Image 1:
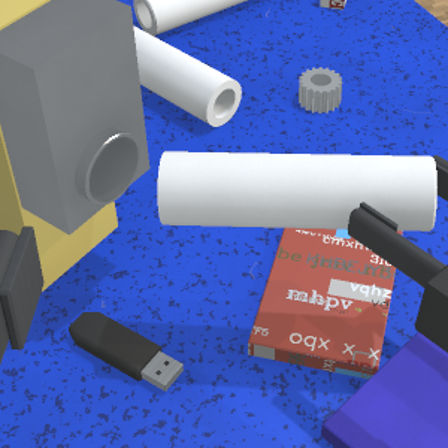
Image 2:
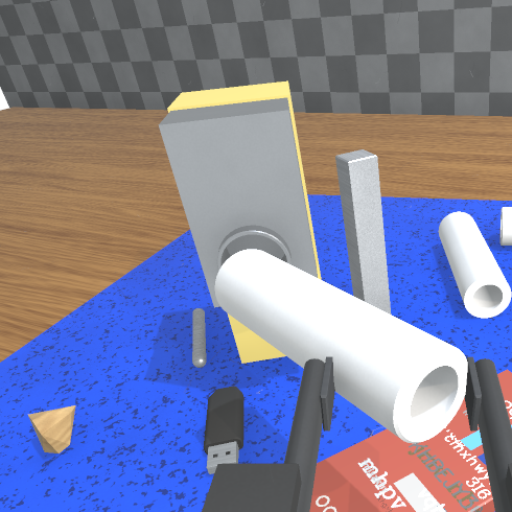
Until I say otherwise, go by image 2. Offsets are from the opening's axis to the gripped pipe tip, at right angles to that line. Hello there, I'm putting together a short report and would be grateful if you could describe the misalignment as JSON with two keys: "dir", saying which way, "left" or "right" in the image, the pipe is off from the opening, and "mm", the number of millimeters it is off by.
{"dir": "left", "mm": 1.4}

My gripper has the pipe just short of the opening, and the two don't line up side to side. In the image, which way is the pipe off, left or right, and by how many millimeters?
Left, 1.4 mm

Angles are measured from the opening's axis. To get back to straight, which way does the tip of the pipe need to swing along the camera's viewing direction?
Toward the camera

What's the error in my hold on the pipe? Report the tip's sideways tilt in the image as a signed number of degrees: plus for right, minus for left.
-29°

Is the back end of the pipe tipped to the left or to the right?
right

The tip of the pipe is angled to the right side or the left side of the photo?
It is angled to the left side.

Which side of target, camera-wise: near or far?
Near.
